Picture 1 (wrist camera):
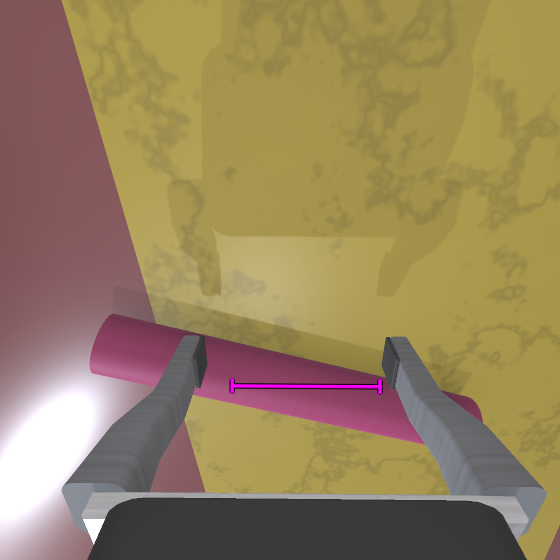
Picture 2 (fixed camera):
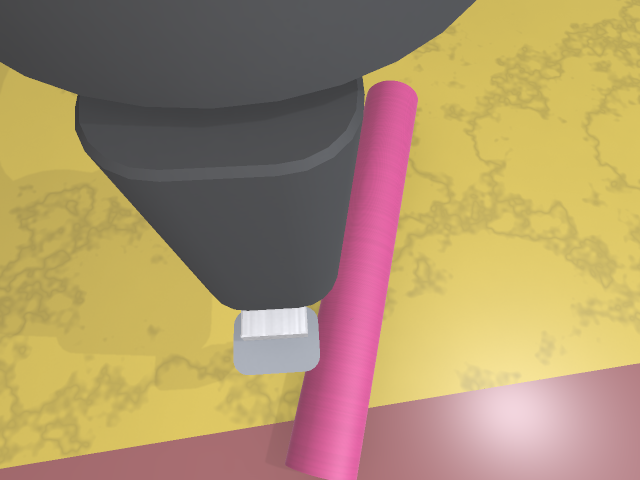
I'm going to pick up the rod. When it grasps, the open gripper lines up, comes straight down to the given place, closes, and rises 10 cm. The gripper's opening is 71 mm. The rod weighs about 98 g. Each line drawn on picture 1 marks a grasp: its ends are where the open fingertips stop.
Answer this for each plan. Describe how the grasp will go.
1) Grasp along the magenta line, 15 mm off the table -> A finger hits the rod on the way in.
